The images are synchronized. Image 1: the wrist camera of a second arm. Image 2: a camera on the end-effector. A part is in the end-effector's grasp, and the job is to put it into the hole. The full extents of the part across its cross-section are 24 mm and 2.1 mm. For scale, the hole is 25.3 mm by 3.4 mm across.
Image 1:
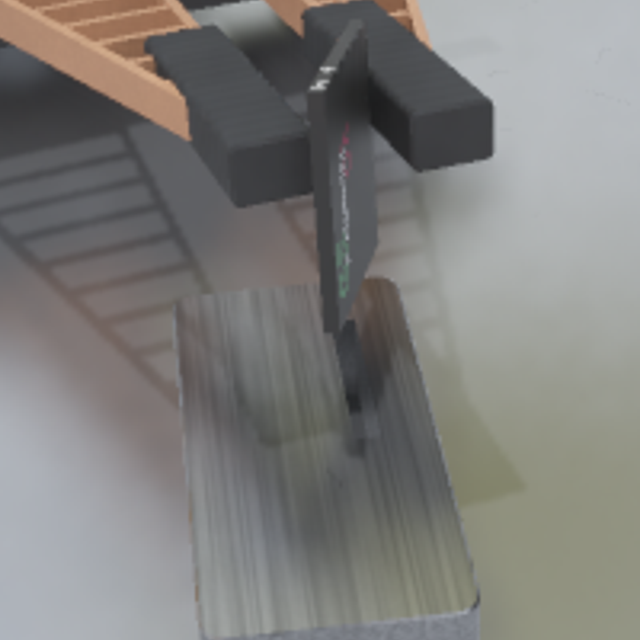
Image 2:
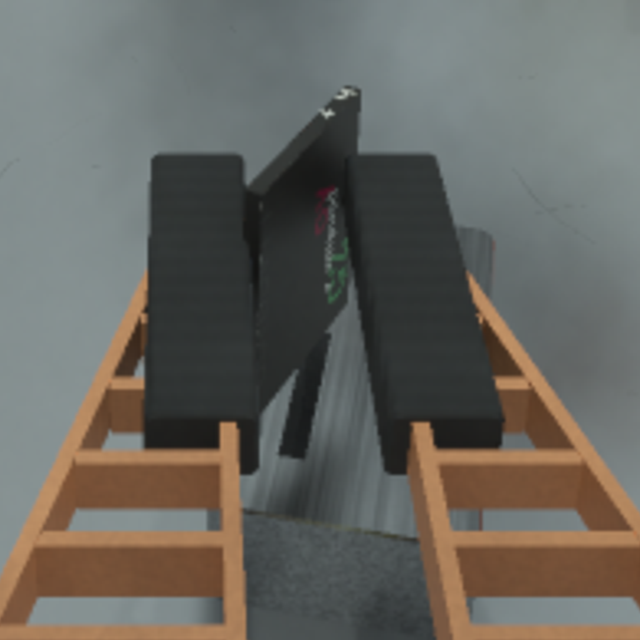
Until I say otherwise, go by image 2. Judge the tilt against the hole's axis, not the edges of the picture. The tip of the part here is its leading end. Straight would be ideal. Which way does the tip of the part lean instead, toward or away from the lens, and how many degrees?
Away from the lens, 5°

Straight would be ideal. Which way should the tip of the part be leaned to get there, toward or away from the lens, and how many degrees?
Toward the lens, 5°

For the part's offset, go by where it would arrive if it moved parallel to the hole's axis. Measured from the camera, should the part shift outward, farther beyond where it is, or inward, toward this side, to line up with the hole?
Outward

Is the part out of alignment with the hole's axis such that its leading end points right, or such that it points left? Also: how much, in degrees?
0°

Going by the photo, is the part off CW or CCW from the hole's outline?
It's off 19° CW.

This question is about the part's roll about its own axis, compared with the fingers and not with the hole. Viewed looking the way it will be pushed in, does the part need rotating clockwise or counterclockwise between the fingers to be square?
counterclockwise

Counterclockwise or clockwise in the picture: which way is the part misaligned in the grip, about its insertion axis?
clockwise
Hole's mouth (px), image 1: (354, 376)
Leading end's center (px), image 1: (352, 287)
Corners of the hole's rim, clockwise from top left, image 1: (329, 321), (354, 319), (381, 436), (354, 439)
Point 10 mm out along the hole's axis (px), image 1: (351, 312)
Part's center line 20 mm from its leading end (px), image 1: (343, 144)
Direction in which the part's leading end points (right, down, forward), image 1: [0.09, 0.79, 0.61]
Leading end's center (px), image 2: (295, 358)
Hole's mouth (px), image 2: (306, 391)
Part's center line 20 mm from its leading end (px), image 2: (302, 223)
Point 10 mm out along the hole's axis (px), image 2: (310, 325)
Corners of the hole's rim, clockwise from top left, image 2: (306, 330), (331, 334), (305, 460), (277, 455)
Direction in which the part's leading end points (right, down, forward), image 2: [0.00, 0.88, 0.47]
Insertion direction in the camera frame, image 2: [-0.02, 0.92, 0.39]
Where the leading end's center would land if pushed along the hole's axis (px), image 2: (292, 422)
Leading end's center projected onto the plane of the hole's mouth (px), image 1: (355, 347)

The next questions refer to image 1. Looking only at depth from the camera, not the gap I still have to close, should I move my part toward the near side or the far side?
Toward the near side.

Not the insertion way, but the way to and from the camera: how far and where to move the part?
6.3 mm closer to the camera

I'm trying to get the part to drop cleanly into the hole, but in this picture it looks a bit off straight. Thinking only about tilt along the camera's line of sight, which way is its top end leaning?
Away from the camera
